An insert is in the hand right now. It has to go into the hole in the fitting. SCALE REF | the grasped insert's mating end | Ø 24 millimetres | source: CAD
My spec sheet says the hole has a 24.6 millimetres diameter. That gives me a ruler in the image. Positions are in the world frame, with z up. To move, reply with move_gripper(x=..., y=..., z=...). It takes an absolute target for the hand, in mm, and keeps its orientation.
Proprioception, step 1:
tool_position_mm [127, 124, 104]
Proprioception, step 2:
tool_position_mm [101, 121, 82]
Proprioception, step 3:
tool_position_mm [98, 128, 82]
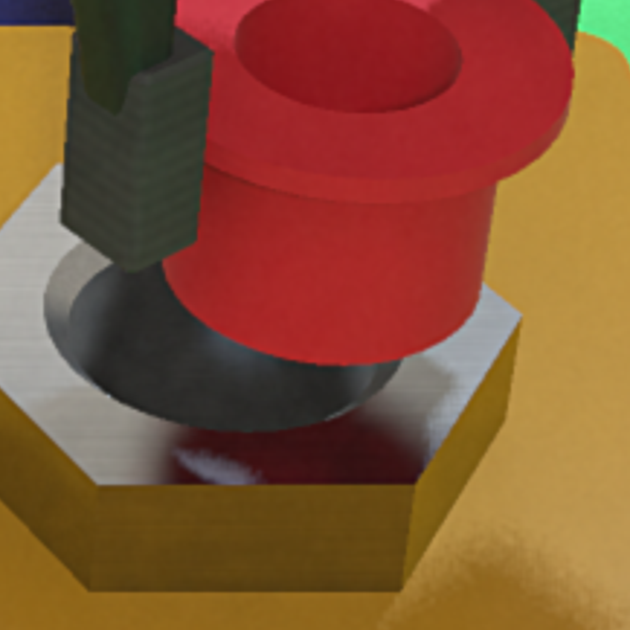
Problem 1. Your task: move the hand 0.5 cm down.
move_gripper(x=98, y=128, z=77)

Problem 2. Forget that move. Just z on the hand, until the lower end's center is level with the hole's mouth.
move_gripper(x=98, y=128, z=72)
